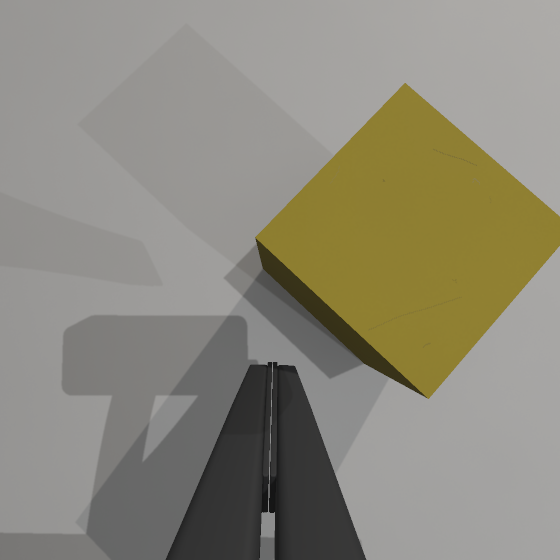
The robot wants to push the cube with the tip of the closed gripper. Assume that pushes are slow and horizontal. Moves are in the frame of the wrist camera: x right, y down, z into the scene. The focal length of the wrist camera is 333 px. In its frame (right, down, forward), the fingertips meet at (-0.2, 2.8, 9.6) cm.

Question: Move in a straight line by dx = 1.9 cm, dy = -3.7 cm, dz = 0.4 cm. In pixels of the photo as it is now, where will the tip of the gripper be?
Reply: (336, 250)

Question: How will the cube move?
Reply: It slides, and turns clockwise by about 20° (seen from above).

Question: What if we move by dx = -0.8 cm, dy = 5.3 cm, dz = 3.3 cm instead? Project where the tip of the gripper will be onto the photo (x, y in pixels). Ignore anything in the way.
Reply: (254, 490)

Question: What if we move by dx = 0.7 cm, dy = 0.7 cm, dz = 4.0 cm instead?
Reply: (290, 367)
